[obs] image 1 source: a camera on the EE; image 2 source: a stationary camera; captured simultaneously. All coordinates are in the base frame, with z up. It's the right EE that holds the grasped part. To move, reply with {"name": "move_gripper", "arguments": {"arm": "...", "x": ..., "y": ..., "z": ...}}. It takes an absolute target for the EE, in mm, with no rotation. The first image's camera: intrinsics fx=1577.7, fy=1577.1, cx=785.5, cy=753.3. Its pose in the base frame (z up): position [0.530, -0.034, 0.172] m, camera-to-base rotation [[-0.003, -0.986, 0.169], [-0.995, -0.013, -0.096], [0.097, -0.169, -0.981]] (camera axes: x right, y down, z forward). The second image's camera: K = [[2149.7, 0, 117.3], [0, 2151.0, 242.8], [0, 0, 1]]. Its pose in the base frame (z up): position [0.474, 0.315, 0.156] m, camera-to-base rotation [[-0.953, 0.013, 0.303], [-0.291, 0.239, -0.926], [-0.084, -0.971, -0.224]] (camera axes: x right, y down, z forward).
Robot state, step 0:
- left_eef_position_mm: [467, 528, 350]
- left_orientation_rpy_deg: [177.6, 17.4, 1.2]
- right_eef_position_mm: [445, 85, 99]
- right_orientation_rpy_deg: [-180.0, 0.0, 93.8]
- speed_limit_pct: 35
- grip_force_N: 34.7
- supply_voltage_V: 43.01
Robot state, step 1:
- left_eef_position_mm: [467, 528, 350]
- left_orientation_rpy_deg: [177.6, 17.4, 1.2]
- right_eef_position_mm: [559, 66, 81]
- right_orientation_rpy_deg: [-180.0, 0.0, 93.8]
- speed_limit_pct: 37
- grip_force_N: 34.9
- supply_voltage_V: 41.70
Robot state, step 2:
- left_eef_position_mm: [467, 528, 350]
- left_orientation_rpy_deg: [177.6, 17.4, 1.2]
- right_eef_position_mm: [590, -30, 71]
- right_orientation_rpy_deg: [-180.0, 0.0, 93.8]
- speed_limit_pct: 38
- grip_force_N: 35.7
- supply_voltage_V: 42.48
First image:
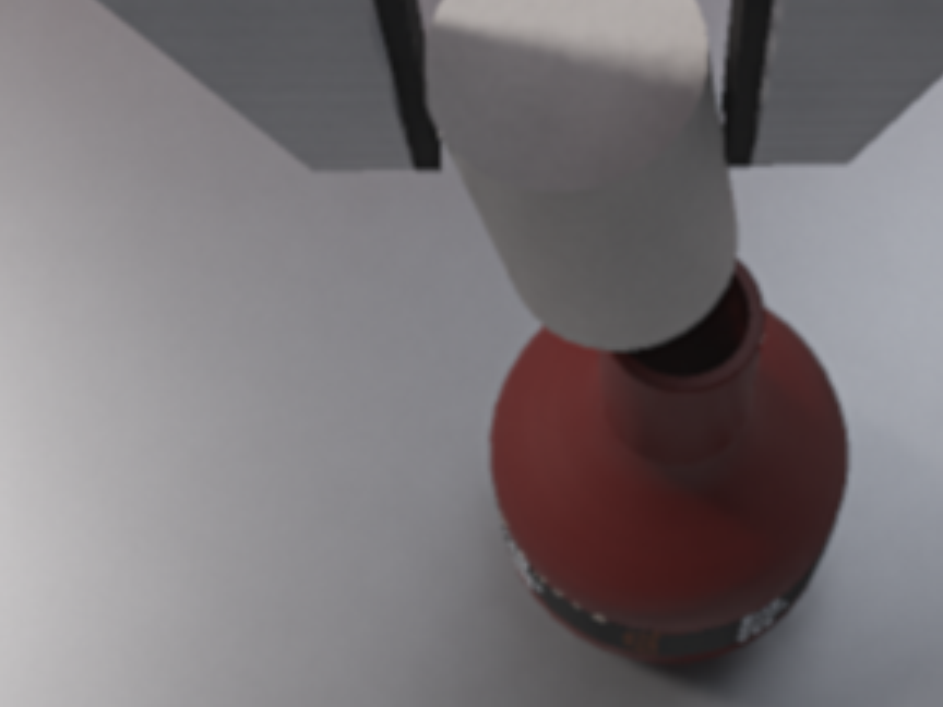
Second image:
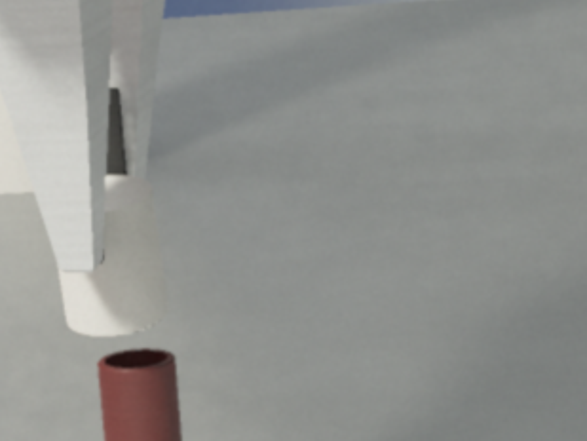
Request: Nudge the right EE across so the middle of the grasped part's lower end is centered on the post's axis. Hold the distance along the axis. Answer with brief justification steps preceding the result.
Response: Now at [590, -30, 71]
Move by [-1, -5, 0]
x: 590 - 1 = 589
y: -30 - 5 = -35
z: 71 + 0 = 71
Answer: {"name": "move_gripper", "arguments": {"arm": "right", "x": 589, "y": -35, "z": 71}}
